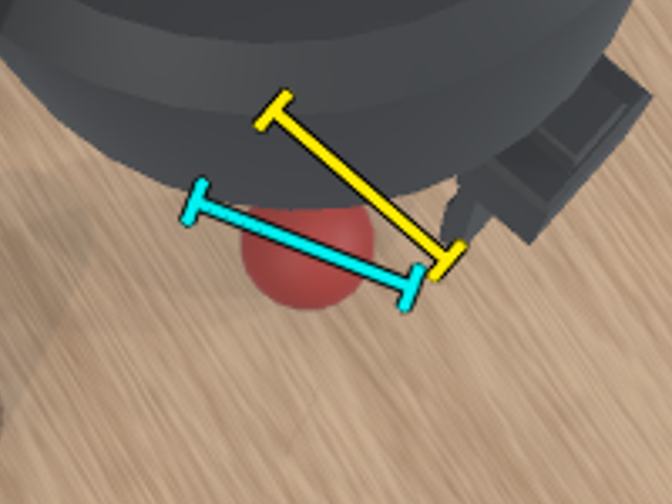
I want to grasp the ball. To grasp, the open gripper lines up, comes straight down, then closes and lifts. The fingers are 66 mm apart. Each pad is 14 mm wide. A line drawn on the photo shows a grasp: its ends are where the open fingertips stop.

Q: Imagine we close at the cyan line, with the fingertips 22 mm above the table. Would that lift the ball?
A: Yes
